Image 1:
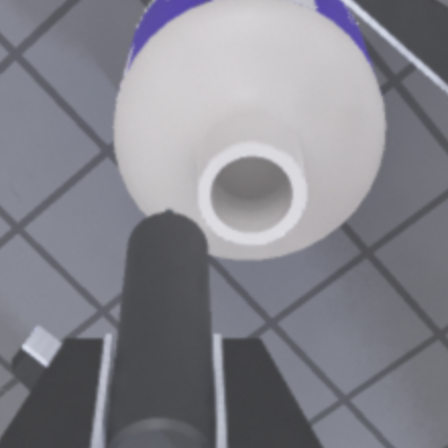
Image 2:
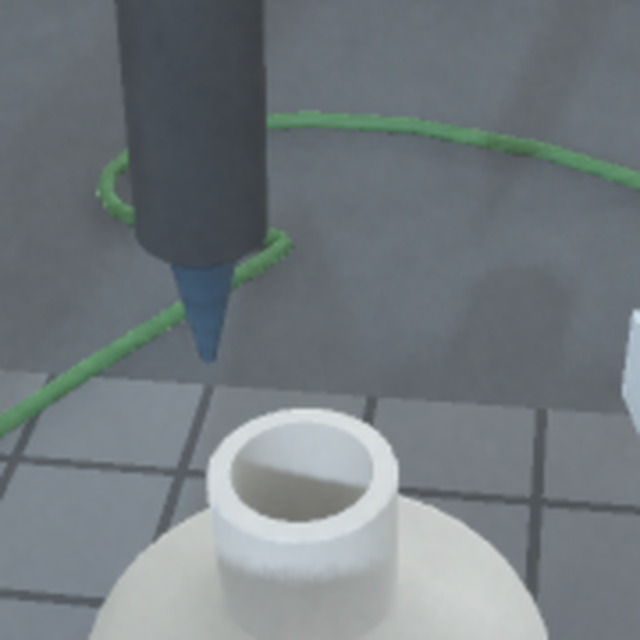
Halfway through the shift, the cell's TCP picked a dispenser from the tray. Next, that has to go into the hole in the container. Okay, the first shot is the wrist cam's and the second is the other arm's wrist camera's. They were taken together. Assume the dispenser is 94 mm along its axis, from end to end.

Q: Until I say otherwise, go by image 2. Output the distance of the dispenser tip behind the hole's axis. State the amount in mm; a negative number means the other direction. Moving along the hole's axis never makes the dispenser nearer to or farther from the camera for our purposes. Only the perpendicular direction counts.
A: 13.4
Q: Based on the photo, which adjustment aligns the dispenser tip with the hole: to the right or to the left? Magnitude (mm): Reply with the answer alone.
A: 9.9 mm right
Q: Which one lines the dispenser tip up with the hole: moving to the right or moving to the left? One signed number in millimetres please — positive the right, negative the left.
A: 9.9
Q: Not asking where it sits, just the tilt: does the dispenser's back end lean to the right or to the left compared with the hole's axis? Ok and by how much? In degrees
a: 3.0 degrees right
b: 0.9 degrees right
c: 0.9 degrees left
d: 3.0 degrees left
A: a
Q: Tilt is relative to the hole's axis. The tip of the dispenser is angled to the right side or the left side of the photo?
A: It is angled to the left side.
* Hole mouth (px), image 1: (251, 195)
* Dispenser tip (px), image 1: (169, 212)
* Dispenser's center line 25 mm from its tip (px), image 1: (167, 262)
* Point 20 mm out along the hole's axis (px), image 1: (253, 236)
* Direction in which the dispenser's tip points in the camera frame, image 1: [0.00, -0.48, 0.88]
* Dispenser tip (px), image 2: (208, 358)
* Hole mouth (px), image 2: (301, 470)
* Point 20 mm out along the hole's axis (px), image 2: (292, 339)
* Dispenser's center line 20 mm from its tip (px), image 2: (201, 223)
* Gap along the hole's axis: 7.5 mm
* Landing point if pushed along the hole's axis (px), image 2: (213, 404)
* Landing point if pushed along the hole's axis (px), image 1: (170, 198)
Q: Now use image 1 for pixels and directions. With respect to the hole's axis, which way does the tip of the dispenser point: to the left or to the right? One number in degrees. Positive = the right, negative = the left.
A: -1.7
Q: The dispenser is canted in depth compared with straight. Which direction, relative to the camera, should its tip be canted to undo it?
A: Toward the camera
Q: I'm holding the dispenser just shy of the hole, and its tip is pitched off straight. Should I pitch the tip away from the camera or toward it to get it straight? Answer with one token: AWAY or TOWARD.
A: TOWARD
